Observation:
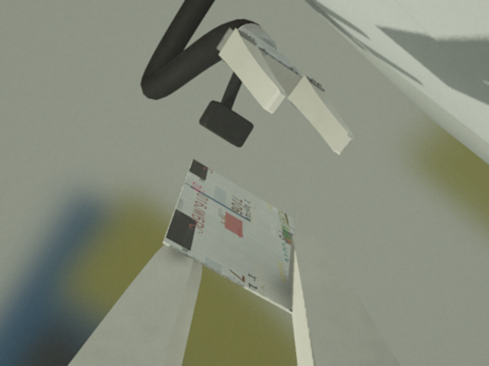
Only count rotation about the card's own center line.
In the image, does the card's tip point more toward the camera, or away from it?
Away
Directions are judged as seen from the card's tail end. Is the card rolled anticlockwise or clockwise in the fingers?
Clockwise
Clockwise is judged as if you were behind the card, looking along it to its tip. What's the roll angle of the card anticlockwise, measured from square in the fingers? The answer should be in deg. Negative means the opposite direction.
-30
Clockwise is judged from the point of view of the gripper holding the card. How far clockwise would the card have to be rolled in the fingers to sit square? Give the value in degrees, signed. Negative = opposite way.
-30
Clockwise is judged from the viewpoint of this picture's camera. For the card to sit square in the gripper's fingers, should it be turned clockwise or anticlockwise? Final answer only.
Anticlockwise
